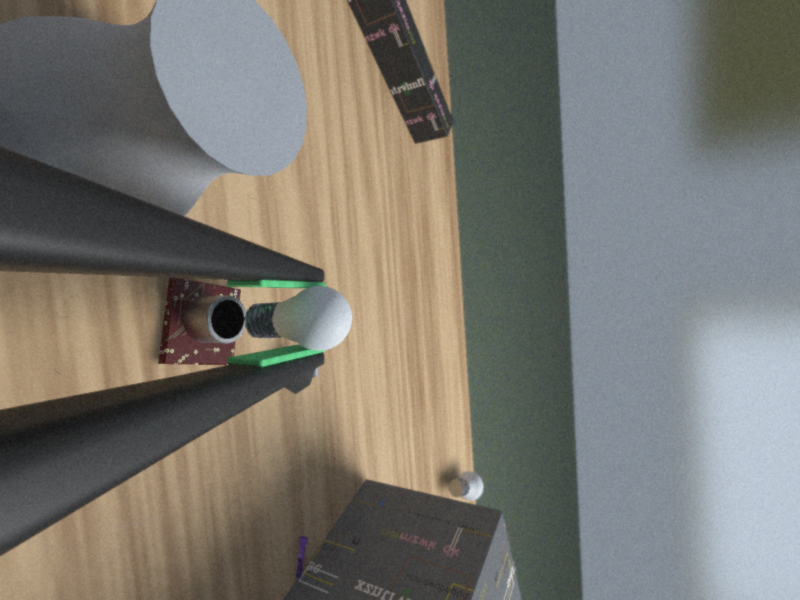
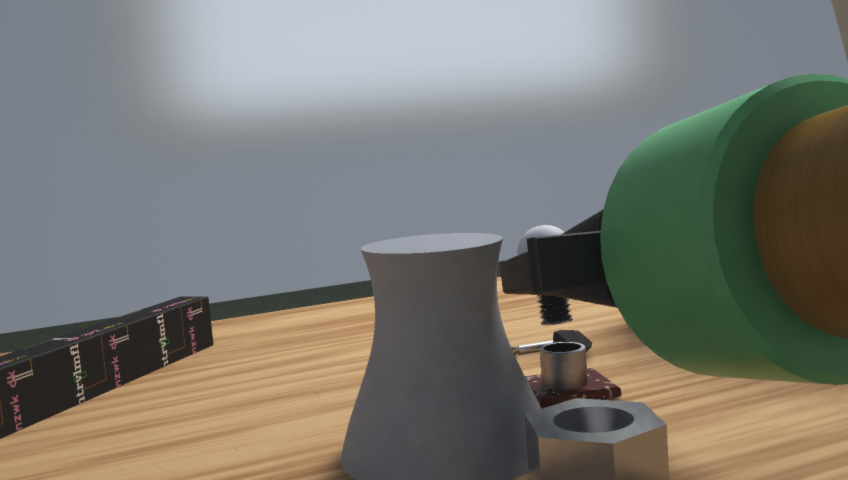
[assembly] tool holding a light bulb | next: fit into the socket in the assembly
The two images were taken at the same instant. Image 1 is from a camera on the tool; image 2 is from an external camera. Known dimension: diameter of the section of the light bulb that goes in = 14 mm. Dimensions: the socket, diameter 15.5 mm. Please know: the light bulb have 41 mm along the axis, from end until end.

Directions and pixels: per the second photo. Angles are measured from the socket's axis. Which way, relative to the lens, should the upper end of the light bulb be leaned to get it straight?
Toward the lens

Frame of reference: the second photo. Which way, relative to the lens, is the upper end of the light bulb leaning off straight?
Away from the lens

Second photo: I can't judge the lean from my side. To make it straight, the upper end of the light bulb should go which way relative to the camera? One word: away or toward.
toward

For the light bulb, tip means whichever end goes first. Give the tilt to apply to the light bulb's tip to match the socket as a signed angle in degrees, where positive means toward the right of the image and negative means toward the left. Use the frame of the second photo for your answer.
-6°

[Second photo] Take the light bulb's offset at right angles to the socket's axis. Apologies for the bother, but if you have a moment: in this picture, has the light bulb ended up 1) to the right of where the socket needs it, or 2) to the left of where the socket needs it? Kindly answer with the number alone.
2

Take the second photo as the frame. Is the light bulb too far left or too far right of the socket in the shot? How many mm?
Left, 2 mm

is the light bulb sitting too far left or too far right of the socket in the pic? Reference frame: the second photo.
too far left

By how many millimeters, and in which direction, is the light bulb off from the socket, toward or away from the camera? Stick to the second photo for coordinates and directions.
6 mm away from the camera
